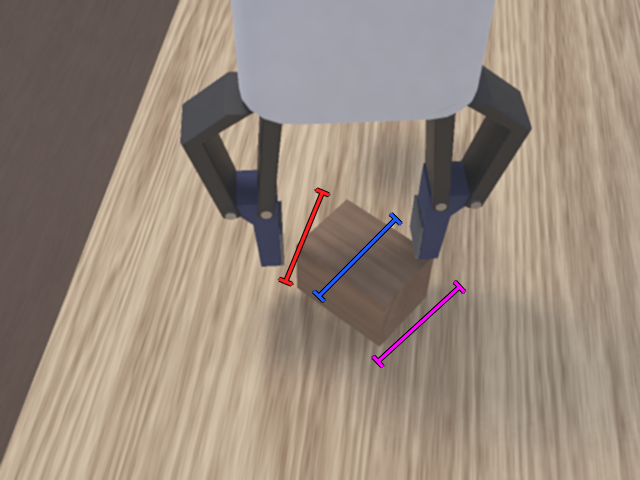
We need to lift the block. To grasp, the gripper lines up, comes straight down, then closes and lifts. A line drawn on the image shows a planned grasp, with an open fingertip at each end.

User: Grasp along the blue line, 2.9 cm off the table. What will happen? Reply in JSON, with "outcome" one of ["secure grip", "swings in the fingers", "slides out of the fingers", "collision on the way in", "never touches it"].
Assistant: {"outcome": "secure grip"}
